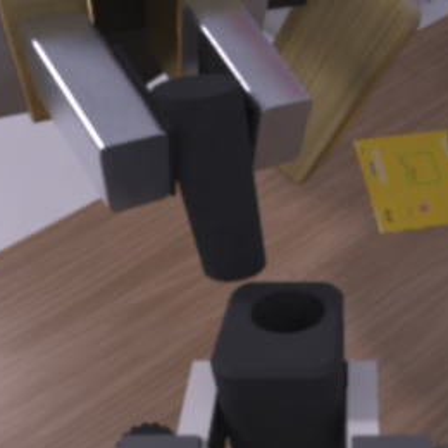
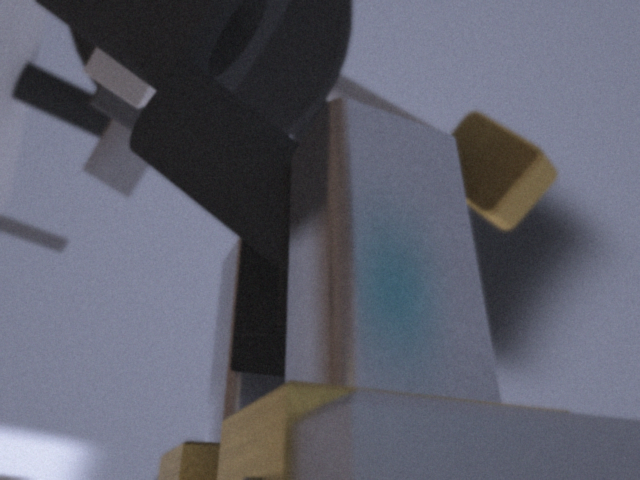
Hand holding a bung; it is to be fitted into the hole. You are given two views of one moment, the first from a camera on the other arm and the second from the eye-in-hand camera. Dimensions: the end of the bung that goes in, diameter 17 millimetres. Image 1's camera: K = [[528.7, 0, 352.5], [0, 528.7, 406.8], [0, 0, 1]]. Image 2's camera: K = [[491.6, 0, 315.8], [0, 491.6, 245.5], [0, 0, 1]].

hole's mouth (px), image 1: (287, 311)
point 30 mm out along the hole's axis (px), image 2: (373, 136)
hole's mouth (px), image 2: (238, 33)
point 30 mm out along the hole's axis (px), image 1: (274, 181)
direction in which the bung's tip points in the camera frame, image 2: [-0.79, -0.61, -0.10]
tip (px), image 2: (165, 109)
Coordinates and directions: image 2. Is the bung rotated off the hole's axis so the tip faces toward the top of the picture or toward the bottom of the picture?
up
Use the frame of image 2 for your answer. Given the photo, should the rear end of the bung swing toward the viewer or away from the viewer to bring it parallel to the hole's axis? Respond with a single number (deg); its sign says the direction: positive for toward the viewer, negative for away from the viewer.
+1
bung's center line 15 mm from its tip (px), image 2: (245, 171)
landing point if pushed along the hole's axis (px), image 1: (236, 271)
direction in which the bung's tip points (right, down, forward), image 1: [0.03, 0.71, 0.71]
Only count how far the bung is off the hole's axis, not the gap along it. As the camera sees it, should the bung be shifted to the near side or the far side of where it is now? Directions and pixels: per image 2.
the far side
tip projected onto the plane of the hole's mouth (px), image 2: (155, 101)
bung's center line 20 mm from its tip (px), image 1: (218, 187)
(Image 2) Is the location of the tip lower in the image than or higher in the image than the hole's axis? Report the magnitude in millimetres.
lower, 16.7 mm
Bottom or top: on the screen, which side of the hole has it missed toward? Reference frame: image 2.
bottom
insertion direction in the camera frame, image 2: [-0.81, -0.59, -0.08]
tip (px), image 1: (235, 265)
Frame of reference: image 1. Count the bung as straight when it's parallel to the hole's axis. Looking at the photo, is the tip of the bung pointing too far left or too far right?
It's pointing too far right.
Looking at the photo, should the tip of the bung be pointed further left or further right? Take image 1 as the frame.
It should be pointed further left.
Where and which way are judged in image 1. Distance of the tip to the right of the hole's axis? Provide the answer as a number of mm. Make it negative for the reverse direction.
-11.2
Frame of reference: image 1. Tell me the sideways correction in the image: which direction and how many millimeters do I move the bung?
Right, 11.2 mm
